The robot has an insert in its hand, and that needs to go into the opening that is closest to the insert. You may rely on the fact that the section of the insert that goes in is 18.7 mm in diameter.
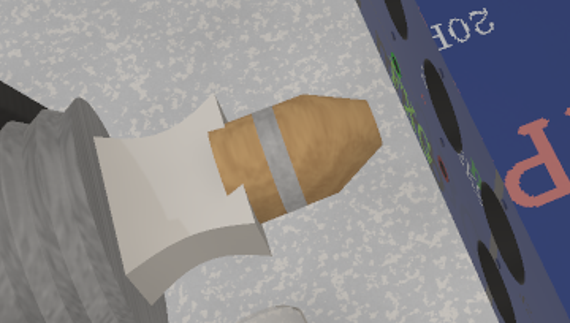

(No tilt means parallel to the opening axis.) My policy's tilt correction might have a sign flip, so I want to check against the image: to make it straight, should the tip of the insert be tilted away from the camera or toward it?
The tip should be tilted away from the camera.
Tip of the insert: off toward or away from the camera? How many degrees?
Toward, 3°
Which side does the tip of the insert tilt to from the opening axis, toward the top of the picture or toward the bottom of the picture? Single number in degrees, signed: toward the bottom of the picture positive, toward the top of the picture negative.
-1
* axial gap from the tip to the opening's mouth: 13 mm
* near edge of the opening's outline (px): [451, 102]
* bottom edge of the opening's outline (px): [459, 153]
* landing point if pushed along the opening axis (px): [442, 96]
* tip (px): [374, 122]
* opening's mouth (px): [442, 106]
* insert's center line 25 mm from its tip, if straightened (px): [239, 173]
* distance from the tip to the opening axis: 4 mm
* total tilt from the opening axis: 3°
